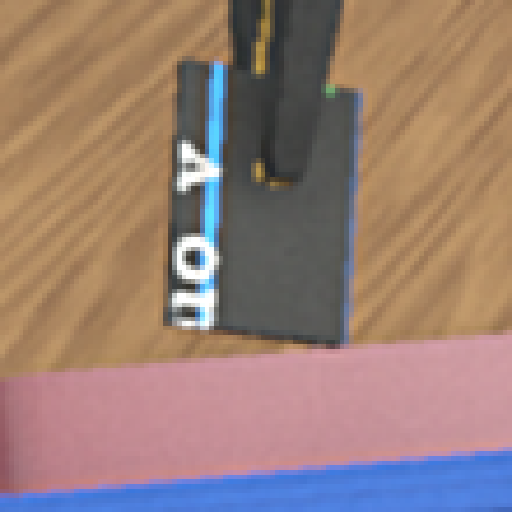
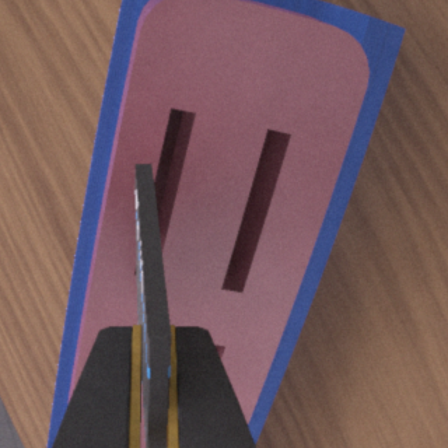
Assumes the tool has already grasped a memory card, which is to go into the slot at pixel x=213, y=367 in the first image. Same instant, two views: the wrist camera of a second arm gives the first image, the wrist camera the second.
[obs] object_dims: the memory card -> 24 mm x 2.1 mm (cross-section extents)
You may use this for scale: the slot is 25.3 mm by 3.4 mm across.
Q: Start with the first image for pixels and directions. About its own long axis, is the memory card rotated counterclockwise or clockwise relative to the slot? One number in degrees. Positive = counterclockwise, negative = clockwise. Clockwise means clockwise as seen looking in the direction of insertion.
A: 12
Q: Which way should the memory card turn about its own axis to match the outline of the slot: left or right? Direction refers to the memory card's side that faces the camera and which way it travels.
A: Left
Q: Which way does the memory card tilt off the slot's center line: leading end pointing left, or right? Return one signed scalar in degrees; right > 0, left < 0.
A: -9
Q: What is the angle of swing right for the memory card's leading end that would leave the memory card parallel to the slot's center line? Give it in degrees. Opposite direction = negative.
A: 9
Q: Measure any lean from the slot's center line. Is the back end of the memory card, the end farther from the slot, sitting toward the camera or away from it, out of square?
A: Away from it
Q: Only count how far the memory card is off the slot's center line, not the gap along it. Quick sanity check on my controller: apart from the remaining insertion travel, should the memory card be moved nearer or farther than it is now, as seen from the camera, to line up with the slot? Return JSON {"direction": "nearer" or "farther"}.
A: {"direction": "farther"}
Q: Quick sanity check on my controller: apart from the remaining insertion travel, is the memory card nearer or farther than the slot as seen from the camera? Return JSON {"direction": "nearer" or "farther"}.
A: {"direction": "nearer"}
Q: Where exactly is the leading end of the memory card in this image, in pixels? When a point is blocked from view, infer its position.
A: (257, 336)
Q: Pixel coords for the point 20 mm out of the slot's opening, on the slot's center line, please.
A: (197, 203)
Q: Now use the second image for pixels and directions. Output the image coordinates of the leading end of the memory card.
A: (143, 240)
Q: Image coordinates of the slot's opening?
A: (163, 197)
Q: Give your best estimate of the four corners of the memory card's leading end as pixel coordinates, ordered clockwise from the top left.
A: (134, 163), (151, 162), (151, 306), (137, 307)
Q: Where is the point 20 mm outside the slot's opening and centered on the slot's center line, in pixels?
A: (172, 263)
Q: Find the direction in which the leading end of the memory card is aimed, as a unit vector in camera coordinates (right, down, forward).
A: [-0.06, -0.71, 0.70]
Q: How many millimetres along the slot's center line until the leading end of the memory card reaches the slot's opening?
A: 3 mm
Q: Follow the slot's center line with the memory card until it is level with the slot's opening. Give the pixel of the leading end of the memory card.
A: (143, 231)
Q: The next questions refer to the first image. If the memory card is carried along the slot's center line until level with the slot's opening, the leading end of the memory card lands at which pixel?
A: (259, 361)
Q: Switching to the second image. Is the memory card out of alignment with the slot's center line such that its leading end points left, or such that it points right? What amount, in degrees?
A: 0 degrees
